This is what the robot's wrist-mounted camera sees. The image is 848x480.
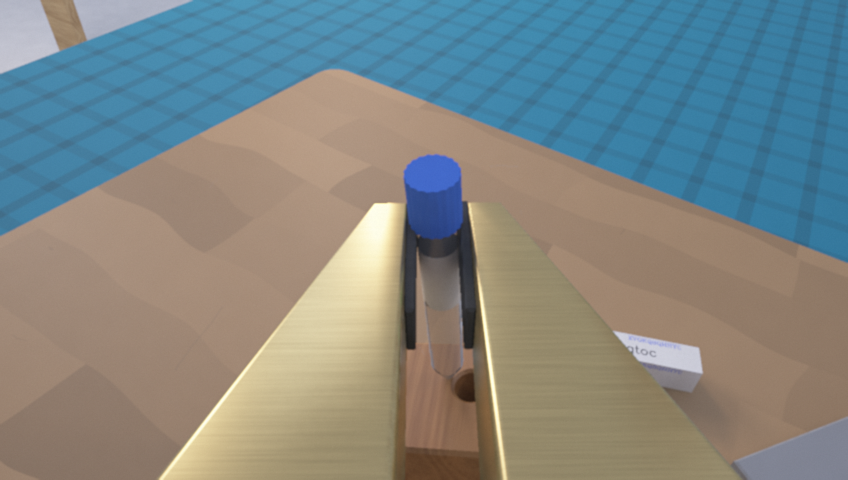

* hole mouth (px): (471, 385)
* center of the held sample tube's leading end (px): (448, 376)
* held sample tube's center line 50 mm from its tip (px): (438, 252)
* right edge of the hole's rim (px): (488, 381)
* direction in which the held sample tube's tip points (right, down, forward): [0.06, 0.69, 0.73]
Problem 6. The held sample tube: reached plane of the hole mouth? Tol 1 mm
yes
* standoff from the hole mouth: 0.3 mm
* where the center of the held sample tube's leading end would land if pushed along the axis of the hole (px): (448, 376)
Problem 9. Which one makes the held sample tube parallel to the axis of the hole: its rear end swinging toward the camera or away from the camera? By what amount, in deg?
away, 8 degrees
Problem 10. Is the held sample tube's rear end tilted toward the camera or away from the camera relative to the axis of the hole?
toward
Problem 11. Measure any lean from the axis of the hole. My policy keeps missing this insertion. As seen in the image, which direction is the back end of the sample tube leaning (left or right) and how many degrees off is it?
Right, 4 degrees
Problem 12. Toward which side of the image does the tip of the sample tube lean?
Left
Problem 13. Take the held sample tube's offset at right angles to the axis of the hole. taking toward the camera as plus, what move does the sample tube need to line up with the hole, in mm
+4.2 mm
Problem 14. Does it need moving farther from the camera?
No.
